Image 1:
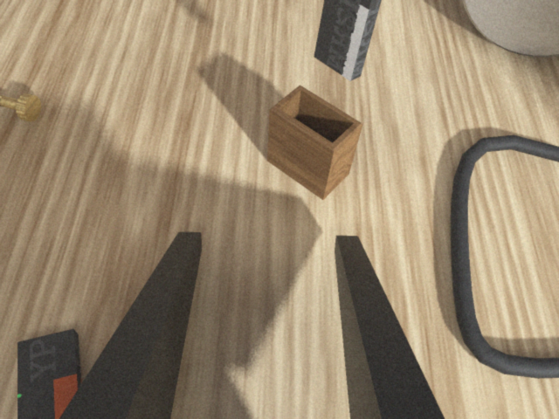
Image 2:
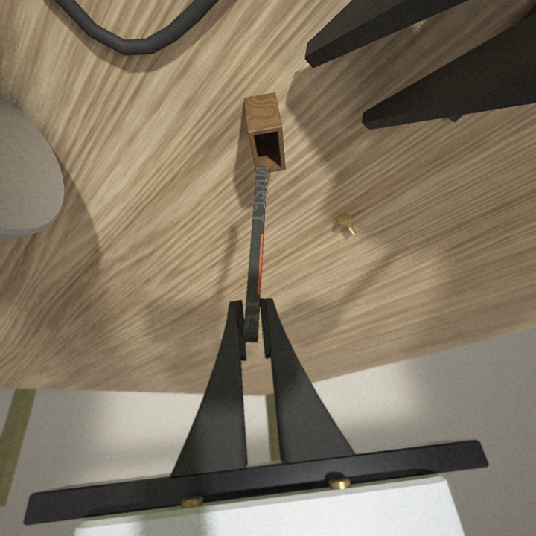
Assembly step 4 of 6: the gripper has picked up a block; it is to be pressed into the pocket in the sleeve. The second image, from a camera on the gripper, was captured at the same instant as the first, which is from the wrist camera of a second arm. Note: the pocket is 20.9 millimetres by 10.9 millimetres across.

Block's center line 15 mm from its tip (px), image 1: (348, 16)
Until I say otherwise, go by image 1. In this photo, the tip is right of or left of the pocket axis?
Right
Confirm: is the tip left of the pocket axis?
No
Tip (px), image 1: (336, 66)
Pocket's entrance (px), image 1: (316, 115)
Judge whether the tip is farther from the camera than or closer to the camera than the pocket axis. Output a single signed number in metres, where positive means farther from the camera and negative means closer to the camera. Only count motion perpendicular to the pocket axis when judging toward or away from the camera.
+0.003
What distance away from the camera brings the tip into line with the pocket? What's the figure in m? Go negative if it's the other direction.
-0.003
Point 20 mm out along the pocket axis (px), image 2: (273, 183)
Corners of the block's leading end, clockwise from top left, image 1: (313, 57), (323, 52), (360, 76), (350, 81)
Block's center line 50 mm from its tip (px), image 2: (254, 284)
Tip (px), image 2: (261, 178)
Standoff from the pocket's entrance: 0.017 m
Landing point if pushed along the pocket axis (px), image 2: (258, 151)
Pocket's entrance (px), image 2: (268, 152)
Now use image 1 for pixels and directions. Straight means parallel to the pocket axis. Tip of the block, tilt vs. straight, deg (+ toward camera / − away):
9°
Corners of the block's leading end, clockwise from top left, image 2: (256, 165), (267, 165), (266, 189), (256, 189)
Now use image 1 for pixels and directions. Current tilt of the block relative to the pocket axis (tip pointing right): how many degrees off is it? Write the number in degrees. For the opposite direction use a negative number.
-2
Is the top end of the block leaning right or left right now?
Right
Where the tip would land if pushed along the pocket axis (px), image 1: (328, 110)
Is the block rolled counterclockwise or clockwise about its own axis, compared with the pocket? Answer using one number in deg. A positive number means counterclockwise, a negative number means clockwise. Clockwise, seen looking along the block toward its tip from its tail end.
-8
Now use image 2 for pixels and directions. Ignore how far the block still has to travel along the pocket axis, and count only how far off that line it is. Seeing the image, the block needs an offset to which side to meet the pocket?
The right
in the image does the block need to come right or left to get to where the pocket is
right
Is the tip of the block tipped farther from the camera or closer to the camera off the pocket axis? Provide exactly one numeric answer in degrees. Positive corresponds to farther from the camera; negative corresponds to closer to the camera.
-3
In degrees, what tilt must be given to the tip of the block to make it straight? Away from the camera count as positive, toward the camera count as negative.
+3°
